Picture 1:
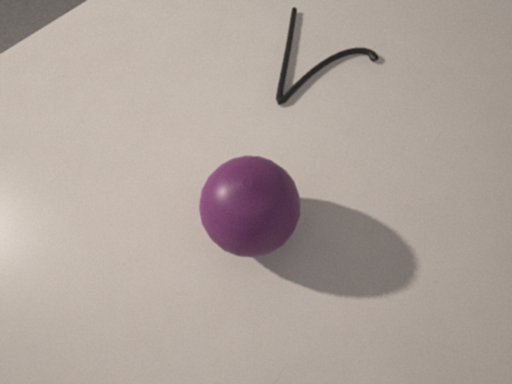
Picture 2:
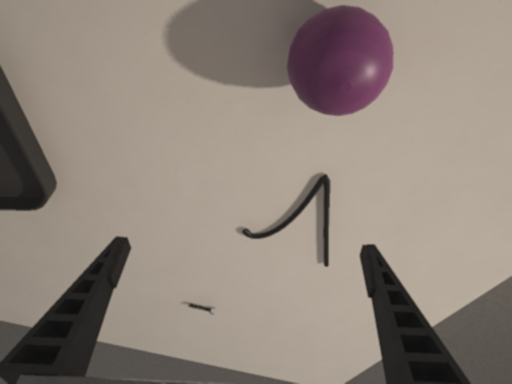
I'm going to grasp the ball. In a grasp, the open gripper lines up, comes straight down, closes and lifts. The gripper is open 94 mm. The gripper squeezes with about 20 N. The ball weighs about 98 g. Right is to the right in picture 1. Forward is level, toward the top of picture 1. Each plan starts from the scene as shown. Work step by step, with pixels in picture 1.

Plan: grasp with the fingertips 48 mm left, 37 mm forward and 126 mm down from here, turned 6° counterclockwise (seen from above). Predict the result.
Open fingertips: [194, 136] and [329, 155]
Their height above the table: 49 mm
Way in: clear.
Between the pads: nothing. They close 6 mm to the side of it.
Answer: The fingers miss it, and close on air.

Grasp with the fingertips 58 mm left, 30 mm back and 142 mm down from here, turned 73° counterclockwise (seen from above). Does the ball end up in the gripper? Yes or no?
Open fingertips: [201, 313] and [284, 192]
Their height above the table: 33 mm
Way in: a finger hits the ball at [282, 172].
Answer: No

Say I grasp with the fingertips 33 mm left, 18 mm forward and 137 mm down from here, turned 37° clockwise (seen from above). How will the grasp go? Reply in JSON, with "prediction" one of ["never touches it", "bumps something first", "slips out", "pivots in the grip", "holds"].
Open fingertips: [243, 133] and [330, 227]
Their height above the table: 38 mm
Way in: clear.
The fingers overlap it by 16 mm from their tips.
They meet a corner or a slope.
That's too steep for friction to hold.
Answer: {"prediction": "slips out"}

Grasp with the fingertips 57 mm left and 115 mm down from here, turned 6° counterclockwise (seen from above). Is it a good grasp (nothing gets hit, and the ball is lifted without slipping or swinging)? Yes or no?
Open fingertips: [171, 173] and [323, 197]
Their height above the table: 61 mm
Way in: clear.
The fingers overlap it by 7 mm from their tips.
They meet a corner or a slope.
That's too steep for friction to hold.
Answer: No

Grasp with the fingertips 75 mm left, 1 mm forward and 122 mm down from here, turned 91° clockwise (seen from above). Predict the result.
Open fingertips: [187, 260] and [241, 131]
Their height above the table: 54 mm
Way in: clear.
The fingers overlap it by 9 mm from their tips.
They meet a corner or a slope.
That's too steep for friction to hold.
Answer: It slips out of the fingers as they lift.
